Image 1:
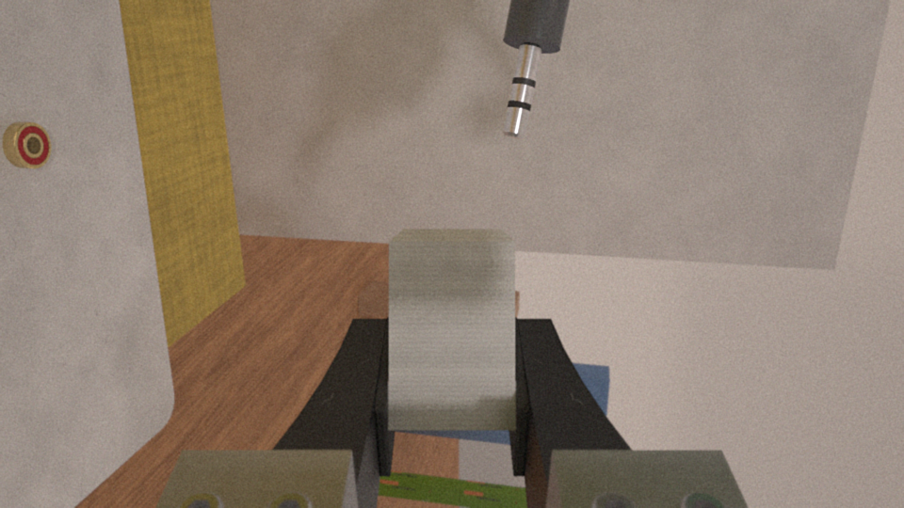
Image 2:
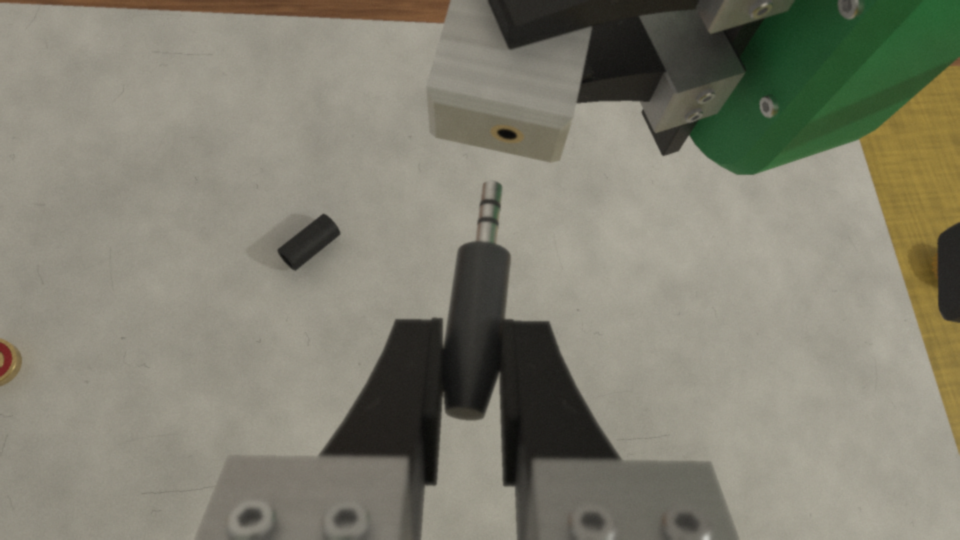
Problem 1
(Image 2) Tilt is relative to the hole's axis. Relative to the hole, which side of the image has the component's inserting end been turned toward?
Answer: Left
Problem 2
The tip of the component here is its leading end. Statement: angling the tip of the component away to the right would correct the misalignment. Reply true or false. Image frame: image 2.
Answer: true
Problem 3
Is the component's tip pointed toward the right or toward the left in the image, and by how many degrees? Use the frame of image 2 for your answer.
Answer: Toward the left, 5°
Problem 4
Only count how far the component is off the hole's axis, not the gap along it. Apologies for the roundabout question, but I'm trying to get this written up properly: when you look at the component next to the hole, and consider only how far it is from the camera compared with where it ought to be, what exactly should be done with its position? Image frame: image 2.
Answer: Move it farther from the camera
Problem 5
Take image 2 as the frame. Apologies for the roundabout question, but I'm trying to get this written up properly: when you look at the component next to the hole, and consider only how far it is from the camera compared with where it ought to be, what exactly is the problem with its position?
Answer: It's too close to the camera
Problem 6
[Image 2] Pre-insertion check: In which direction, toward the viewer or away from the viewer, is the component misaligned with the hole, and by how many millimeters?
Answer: Toward the viewer, 8.3 mm
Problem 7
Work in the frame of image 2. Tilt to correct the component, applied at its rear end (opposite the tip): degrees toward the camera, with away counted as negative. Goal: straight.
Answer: -11°
